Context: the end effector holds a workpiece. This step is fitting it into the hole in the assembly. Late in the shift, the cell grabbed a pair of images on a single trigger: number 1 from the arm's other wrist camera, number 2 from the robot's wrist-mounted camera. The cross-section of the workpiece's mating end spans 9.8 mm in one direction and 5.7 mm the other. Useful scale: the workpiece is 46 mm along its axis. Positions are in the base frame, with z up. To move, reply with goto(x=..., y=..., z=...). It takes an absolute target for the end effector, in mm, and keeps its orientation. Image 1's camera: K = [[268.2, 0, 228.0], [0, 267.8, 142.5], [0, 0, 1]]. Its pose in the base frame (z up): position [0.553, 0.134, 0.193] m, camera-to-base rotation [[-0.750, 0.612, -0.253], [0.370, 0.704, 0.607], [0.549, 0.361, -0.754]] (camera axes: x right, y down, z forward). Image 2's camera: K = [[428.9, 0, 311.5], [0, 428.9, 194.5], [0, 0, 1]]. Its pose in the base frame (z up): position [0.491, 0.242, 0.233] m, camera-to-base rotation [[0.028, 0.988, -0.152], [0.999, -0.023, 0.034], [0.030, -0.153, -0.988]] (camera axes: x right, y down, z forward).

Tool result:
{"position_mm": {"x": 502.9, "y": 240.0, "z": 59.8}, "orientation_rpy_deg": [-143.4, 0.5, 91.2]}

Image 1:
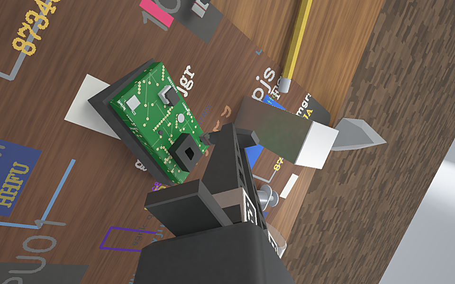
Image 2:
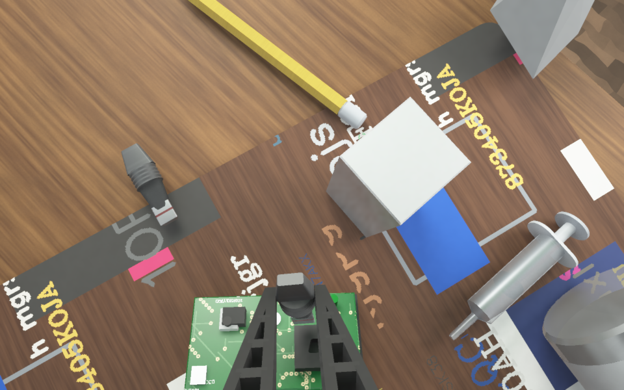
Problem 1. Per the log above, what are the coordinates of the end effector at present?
{"x": 502.9, "y": 240.0, "z": 59.8}
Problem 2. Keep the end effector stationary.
goto(x=502.9, y=240.0, z=59.8)
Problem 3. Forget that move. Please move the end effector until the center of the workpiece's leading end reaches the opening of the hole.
goto(x=516.2, y=246.9, z=54.1)
